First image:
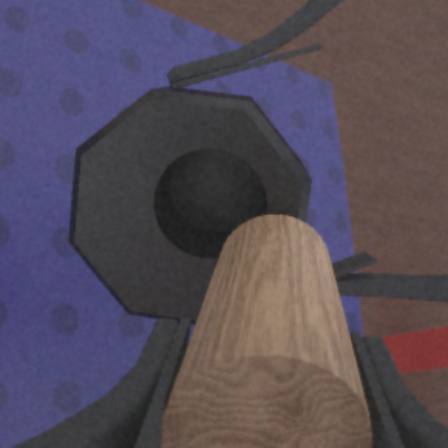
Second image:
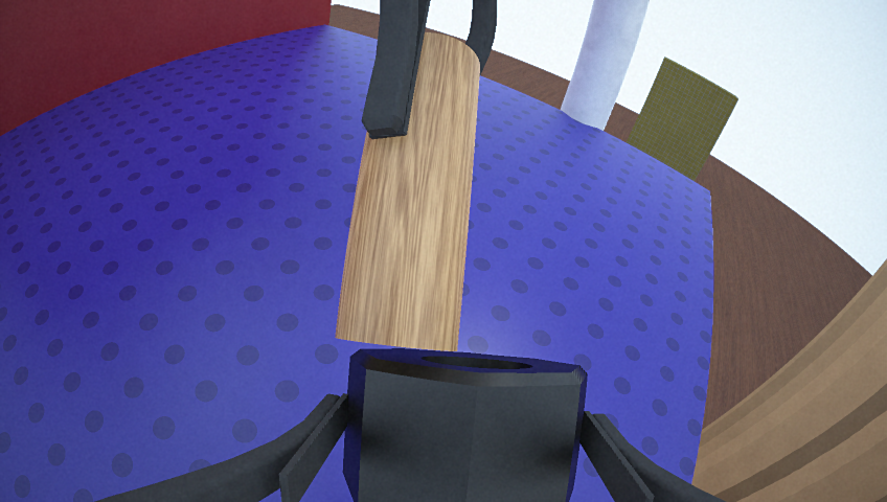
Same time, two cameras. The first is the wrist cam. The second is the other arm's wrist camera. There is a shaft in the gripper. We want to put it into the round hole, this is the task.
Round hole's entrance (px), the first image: (210, 204)
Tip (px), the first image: (274, 268)
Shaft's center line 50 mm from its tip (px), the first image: (269, 372)
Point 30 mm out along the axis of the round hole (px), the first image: (197, 240)
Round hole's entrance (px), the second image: (476, 362)
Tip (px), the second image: (395, 345)
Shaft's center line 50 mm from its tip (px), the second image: (422, 127)
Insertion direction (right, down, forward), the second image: [-0.08, 0.98, -0.17]
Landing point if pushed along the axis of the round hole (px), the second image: (394, 359)
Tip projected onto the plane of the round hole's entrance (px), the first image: (274, 264)
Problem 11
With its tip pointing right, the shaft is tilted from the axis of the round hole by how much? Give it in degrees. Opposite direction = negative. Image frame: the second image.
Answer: -1
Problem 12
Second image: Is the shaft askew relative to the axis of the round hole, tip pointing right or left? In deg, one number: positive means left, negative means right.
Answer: 1
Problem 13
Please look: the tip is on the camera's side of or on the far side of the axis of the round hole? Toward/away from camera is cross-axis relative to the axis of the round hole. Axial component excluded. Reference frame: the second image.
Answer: Camera's side
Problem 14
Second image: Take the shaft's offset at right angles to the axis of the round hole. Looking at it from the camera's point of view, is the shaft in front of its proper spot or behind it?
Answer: front
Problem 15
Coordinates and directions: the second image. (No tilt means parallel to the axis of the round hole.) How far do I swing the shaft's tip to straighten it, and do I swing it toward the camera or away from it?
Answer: 2°, away from the camera
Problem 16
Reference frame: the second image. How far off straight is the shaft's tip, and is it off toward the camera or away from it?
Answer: 2°, toward the camera
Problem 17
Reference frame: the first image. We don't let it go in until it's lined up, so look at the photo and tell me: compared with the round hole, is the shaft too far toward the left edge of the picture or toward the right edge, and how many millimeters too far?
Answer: Toward the right edge, 16 mm
